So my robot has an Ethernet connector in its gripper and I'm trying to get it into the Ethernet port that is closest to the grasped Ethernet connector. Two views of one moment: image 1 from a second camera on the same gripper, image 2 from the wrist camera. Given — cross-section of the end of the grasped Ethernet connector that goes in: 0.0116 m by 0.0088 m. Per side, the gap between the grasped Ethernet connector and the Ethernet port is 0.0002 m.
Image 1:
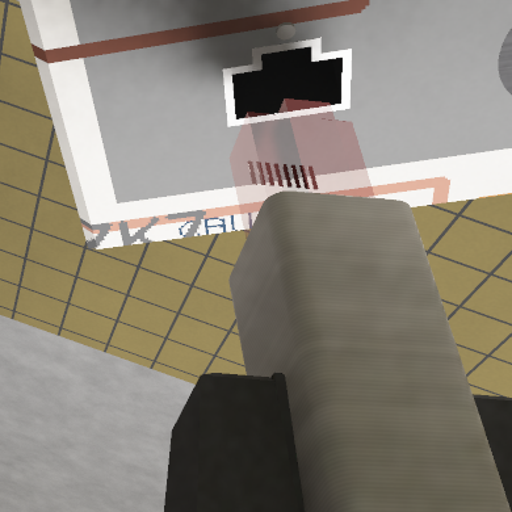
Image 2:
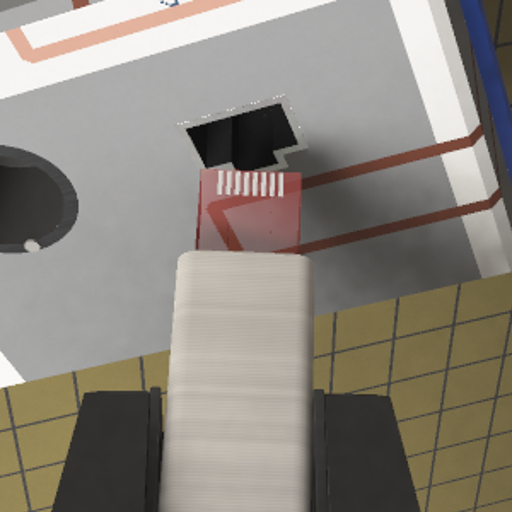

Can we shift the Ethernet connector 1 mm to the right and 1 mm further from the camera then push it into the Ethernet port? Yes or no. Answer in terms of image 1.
No. Tilt the Ethernet connector's back end 3° to the left, pivoting on its leading end. Roll it 21° anticlockwise, as seen from its back end. Then make that move, and guide it straight in.
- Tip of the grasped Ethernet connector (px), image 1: (289, 138)
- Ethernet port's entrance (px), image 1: (287, 89)
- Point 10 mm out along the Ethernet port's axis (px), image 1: (299, 154)
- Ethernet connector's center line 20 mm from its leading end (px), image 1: (325, 281)
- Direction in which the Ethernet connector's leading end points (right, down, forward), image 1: [-0.05, -0.82, 0.58]
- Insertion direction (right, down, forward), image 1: [-0.01, -0.84, 0.54]
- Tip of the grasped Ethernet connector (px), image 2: (250, 188)
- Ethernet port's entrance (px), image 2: (242, 136)
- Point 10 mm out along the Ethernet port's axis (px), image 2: (242, 197)
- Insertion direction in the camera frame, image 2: [0.01, -0.84, 0.55]
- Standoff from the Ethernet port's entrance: 8 mm
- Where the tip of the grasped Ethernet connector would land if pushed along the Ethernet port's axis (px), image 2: (250, 139)
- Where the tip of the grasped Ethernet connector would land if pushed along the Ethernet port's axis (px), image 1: (280, 85)
